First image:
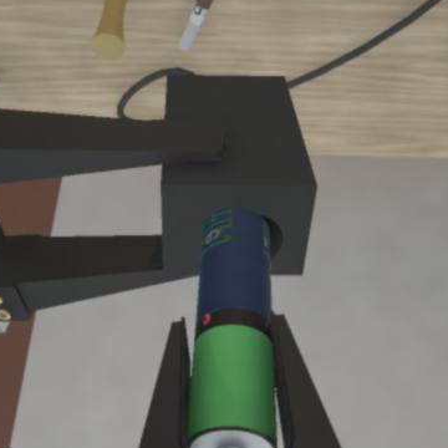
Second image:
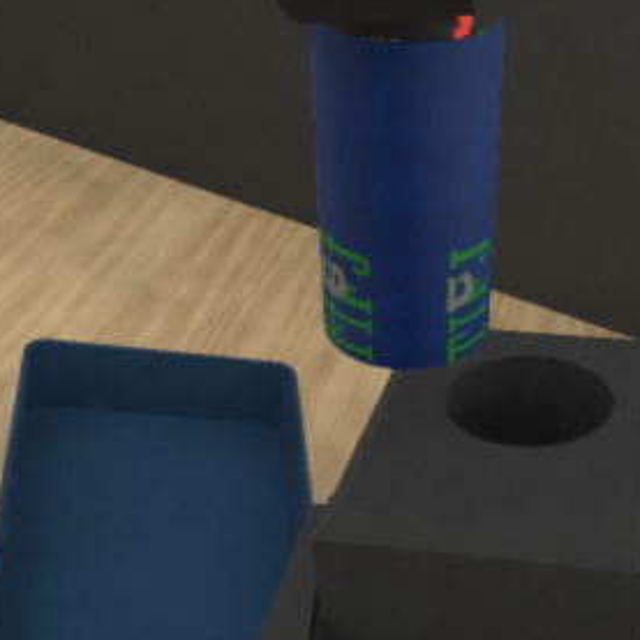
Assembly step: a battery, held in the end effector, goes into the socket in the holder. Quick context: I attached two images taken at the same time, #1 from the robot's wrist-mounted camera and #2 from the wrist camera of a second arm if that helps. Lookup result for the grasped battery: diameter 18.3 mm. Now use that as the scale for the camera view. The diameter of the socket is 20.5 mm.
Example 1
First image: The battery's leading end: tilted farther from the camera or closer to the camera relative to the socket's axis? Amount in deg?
closer, 3 deg
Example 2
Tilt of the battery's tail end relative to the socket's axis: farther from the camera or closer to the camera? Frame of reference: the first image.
farther
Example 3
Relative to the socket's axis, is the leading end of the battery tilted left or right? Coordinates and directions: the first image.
right
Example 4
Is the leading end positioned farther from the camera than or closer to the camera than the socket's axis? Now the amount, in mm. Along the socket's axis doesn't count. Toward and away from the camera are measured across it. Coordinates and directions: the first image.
closer, 13.6 mm
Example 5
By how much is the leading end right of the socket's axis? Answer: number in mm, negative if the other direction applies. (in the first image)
-3.7
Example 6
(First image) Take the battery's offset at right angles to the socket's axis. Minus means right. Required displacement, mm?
-3.7 mm
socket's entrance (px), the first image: x=249, y=240
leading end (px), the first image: x=235, y=231
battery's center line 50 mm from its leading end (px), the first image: x=232, y=387
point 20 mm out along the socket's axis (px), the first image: x=255, y=286
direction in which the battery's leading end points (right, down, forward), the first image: [0.04, -0.68, 0.73]
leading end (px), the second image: x=406, y=325
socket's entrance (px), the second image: x=528, y=398
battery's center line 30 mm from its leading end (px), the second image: x=407, y=63
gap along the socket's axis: 11.9 mm
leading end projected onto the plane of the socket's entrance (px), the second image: x=411, y=414
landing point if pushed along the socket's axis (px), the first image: x=233, y=206
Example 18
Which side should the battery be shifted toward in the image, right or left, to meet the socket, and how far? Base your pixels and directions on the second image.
Right, 13.8 mm
